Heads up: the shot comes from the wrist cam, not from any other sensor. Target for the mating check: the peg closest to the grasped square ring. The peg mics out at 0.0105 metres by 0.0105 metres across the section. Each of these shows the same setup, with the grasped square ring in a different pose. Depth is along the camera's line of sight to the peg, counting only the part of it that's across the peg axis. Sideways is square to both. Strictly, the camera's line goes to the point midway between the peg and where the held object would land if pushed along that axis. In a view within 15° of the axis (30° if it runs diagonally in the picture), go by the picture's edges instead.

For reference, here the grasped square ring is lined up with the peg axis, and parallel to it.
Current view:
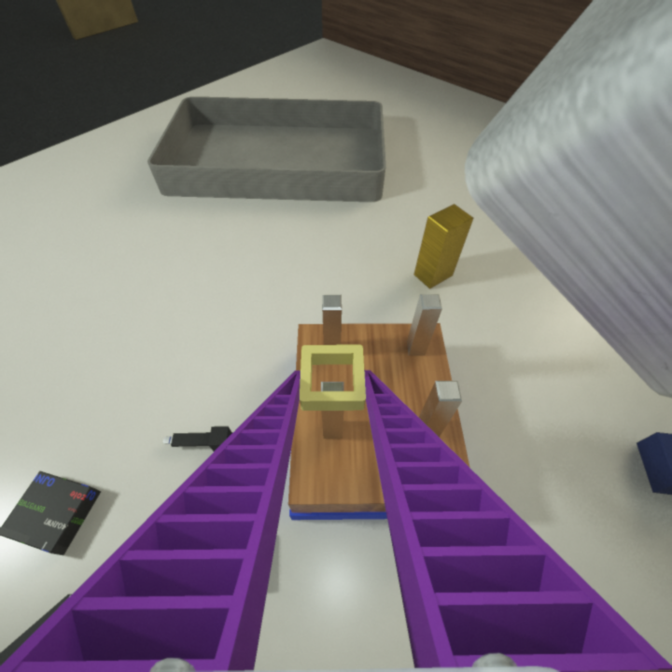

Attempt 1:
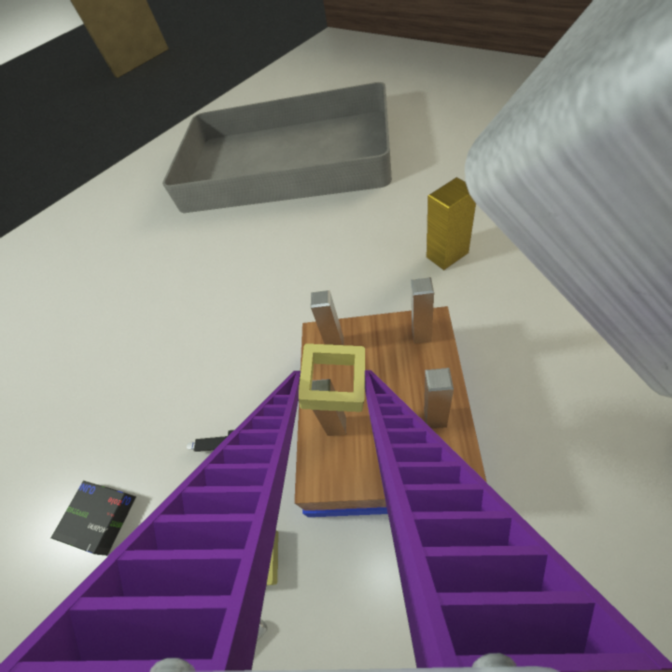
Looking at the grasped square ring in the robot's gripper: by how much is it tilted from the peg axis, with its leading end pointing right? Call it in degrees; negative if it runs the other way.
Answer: -10

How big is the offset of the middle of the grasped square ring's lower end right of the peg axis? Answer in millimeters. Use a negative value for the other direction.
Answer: 7.0
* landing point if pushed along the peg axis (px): (334, 387)
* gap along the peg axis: 5.0 mm

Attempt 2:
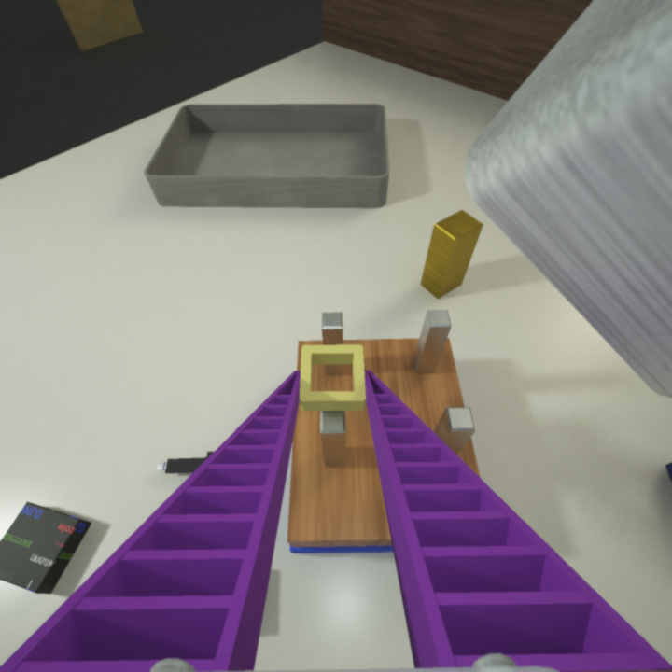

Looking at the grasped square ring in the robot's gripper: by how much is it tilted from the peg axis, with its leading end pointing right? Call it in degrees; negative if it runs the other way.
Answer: -1

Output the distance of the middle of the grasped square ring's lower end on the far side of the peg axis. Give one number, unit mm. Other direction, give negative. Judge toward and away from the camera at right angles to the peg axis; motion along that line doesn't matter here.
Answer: 16.7
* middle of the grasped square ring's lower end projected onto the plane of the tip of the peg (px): (332, 384)
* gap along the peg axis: 1.9 mm

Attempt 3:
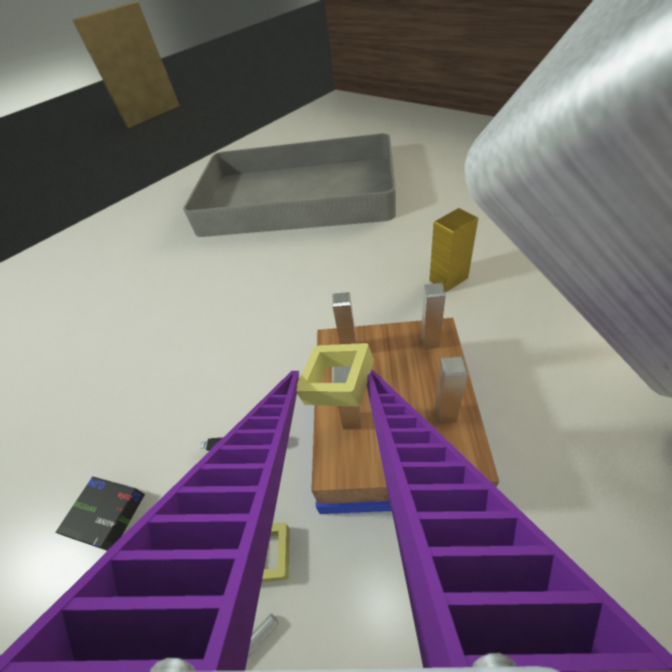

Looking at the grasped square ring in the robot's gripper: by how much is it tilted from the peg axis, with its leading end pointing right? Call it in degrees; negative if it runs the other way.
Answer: 10

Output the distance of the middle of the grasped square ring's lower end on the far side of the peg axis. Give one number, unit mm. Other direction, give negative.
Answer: -13.7
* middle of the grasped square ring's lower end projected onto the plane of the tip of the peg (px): (343, 398)
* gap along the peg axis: 13.8 mm

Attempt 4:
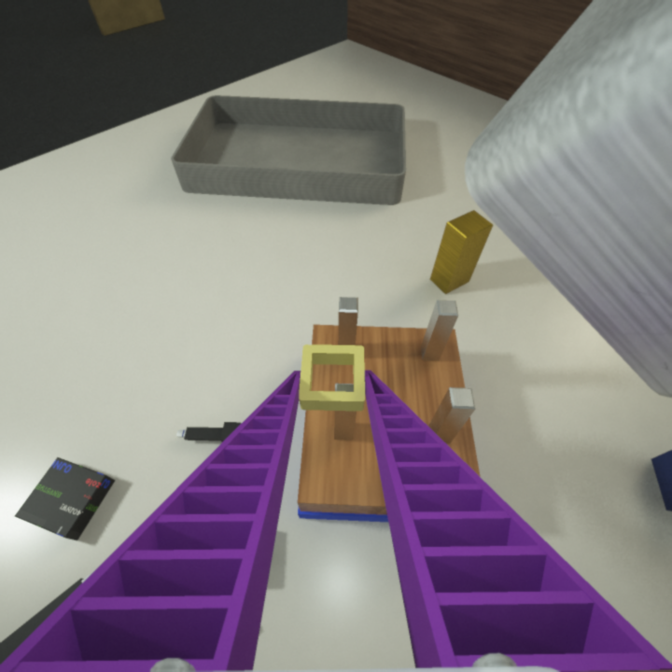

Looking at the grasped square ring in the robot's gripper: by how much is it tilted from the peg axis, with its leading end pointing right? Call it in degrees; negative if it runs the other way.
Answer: 0

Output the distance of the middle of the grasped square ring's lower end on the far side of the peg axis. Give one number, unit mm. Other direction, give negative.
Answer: -0.2

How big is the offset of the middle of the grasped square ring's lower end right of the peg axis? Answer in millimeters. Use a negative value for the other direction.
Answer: -6.2
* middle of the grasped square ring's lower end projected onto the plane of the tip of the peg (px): (332, 392)
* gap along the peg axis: 10.1 mm

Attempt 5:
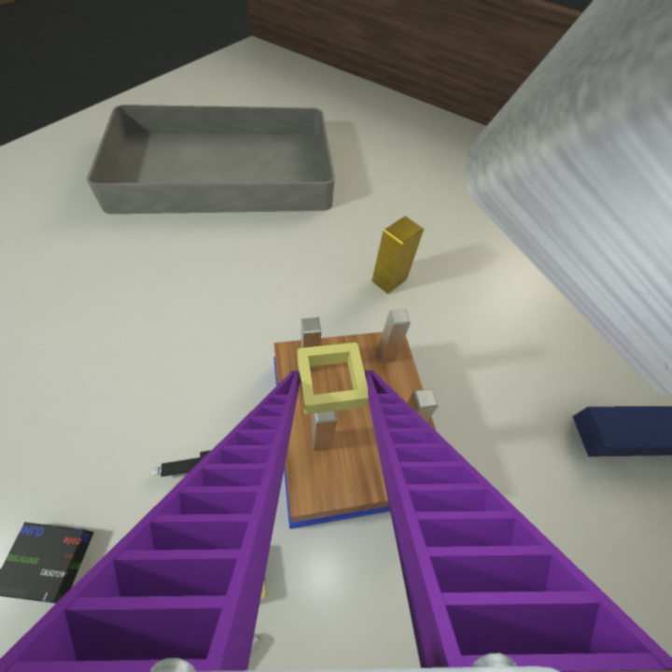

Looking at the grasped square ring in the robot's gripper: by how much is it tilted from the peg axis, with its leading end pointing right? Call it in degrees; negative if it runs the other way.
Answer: 0

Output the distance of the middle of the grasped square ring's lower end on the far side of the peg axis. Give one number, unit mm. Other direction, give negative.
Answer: 1.6

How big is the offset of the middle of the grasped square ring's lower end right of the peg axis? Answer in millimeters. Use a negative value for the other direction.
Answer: 0.8
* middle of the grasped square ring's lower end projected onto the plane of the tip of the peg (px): (327, 408)
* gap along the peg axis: 29.0 mm

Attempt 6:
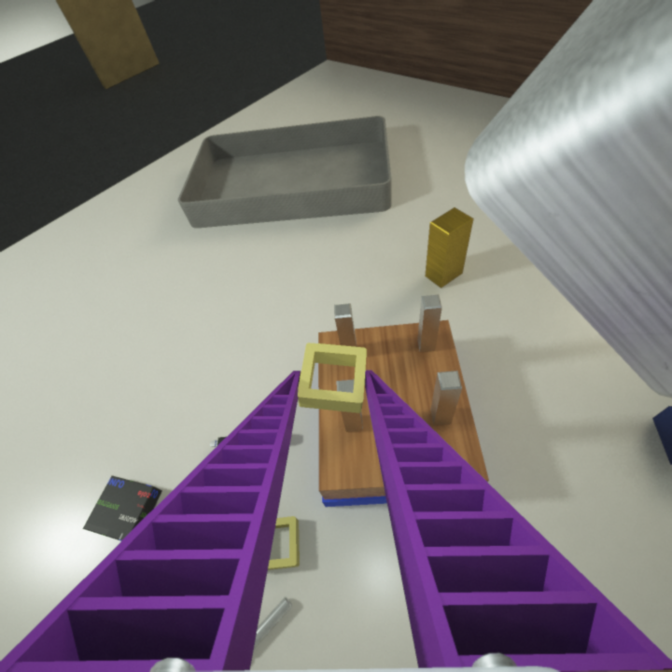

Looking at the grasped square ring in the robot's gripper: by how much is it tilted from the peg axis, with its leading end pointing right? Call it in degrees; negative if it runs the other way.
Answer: -8

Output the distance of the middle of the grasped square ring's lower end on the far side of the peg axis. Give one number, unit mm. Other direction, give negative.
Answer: -12.8

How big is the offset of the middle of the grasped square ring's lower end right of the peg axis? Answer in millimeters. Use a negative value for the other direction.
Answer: -5.6
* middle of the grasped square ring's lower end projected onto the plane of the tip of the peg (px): (341, 412)
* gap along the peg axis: 31.7 mm

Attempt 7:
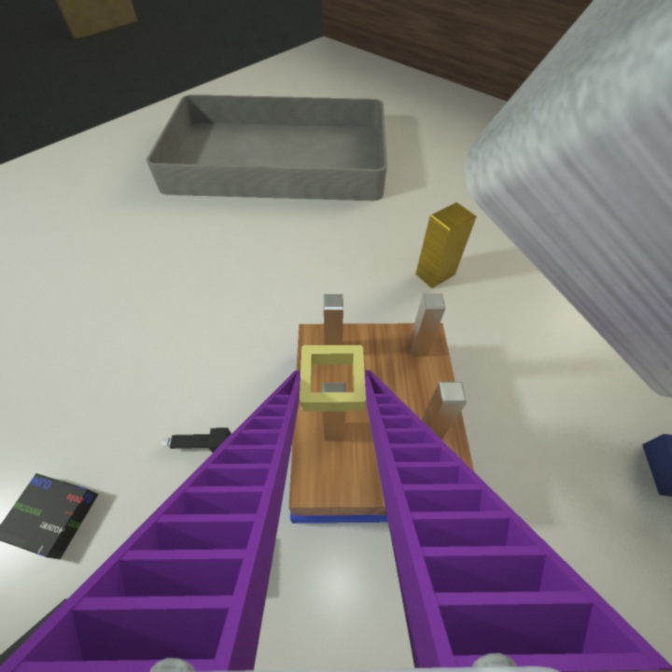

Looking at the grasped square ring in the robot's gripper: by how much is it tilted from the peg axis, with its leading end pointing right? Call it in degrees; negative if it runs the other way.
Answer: 0

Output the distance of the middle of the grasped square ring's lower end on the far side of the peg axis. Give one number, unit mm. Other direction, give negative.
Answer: 2.2

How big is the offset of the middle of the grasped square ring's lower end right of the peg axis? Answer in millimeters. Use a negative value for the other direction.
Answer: -0.8
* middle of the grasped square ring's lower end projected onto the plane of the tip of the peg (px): (332, 387)
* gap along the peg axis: 5.0 mm
